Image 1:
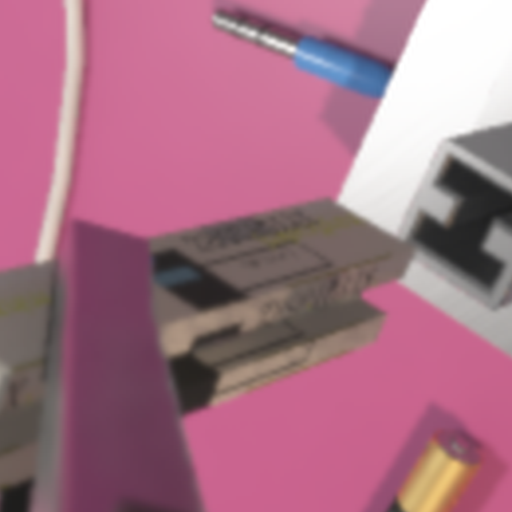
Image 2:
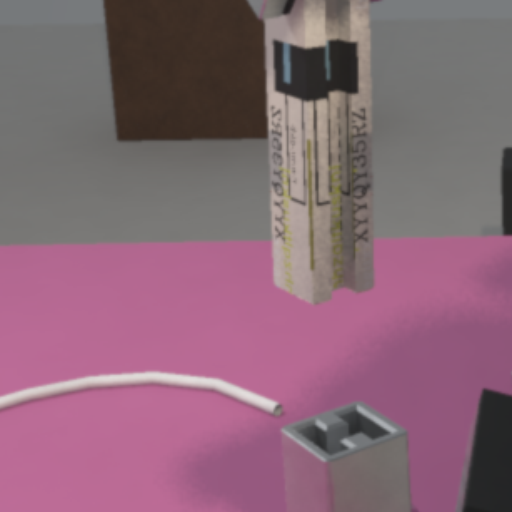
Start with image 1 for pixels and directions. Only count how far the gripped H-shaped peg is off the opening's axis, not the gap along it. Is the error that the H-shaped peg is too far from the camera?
Yes

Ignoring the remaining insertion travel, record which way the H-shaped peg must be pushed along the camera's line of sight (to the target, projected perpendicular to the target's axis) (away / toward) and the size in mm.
Toward, 2.6 mm

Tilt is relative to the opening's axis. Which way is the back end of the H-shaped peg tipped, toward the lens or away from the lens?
Toward the lens

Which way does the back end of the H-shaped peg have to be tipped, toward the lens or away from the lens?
Away from the lens

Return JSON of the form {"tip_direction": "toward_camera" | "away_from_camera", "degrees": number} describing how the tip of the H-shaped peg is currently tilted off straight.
{"tip_direction": "away_from_camera", "degrees": 2}
